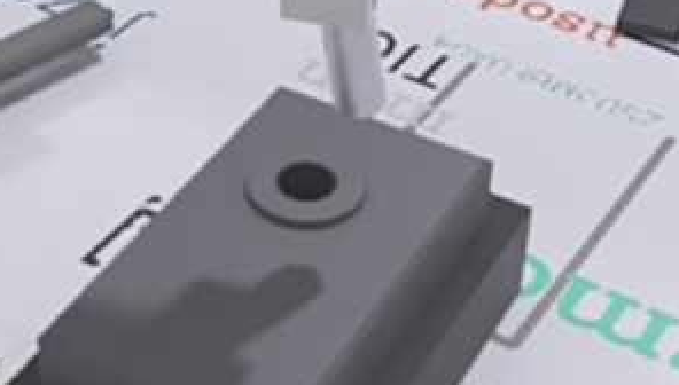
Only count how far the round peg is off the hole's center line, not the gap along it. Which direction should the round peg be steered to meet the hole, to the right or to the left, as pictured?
It should be steered to the left.
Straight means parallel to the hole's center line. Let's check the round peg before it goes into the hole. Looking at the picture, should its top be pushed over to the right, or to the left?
Right
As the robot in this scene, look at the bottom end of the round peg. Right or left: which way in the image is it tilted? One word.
right
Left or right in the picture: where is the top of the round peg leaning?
Left
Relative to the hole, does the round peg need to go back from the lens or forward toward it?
Back from the lens, 10.2 mm.
